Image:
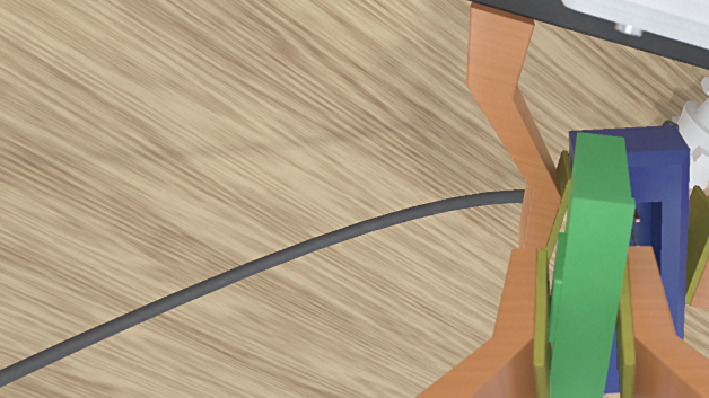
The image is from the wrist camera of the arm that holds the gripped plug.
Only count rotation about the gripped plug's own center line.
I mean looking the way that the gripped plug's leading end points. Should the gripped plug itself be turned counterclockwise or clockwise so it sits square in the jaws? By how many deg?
8 deg counterclockwise

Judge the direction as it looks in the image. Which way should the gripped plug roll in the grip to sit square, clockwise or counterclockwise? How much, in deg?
8 deg counterclockwise

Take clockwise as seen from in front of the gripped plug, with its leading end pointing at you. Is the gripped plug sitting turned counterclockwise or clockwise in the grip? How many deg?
8 deg counterclockwise

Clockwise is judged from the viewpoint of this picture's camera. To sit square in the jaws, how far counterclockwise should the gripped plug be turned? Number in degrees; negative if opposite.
8
